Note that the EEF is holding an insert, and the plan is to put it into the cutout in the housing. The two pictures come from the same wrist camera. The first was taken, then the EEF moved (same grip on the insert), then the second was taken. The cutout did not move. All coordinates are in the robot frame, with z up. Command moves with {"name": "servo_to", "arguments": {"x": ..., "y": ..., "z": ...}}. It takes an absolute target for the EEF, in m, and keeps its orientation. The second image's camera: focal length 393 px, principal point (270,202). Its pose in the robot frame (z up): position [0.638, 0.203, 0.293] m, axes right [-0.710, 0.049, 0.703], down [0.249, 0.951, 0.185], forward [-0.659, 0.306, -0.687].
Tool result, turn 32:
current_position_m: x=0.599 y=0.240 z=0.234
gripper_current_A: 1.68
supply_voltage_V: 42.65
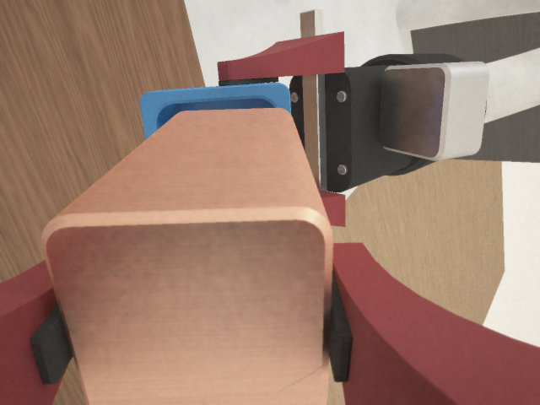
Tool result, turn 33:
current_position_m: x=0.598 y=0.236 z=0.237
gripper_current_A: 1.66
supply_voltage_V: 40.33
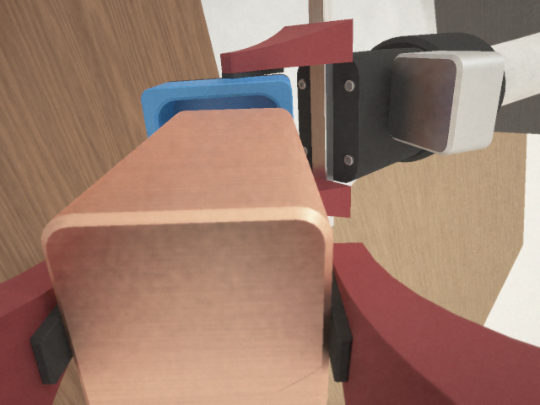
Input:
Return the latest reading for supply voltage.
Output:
40.33 V
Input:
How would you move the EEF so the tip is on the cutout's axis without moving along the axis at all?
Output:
{"name": "servo_to", "arguments": {"x": 0.602, "y": 0.237, "z": 0.233}}
